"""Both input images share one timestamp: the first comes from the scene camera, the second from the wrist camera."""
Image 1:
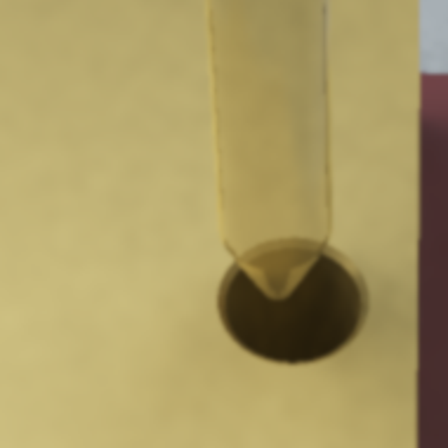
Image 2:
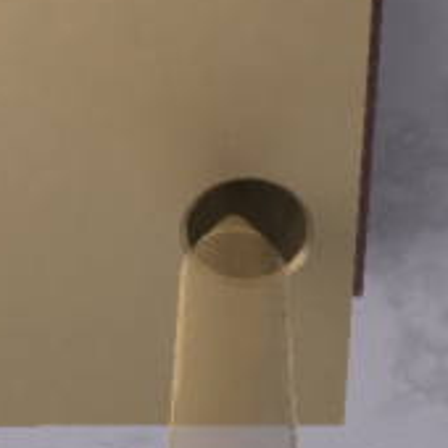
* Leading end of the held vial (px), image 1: (277,288)
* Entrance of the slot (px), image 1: (293,300)
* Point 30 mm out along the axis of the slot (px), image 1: (293,151)
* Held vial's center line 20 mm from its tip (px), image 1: (273,180)
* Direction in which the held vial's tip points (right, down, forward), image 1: [0.01, 0.60, 0.80]
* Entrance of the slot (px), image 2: (247,233)
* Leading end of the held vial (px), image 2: (233,226)
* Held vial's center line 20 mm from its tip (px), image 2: (233,316)
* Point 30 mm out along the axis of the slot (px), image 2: (255,394)
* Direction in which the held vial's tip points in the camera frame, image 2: [0.00, -0.32, 0.95]
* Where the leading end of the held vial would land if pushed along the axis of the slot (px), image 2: (233,224)
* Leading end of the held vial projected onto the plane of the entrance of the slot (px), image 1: (277,289)

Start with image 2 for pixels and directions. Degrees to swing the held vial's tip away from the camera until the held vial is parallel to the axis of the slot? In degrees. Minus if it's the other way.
-4.3

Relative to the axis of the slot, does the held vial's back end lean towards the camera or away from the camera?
Towards

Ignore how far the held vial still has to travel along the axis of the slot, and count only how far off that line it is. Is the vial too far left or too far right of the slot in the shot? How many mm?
Left, 1.8 mm

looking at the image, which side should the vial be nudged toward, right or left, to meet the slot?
right

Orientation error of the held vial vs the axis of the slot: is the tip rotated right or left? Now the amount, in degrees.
1.1° right

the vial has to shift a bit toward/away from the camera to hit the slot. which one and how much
away, 1.6 mm

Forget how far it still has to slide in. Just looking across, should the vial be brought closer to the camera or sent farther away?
farther away

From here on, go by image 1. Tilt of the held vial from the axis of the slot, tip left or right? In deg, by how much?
1.2° right

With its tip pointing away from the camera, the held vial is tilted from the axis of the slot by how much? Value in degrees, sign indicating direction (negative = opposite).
-4.3

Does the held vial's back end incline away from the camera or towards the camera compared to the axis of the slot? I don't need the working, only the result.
Away
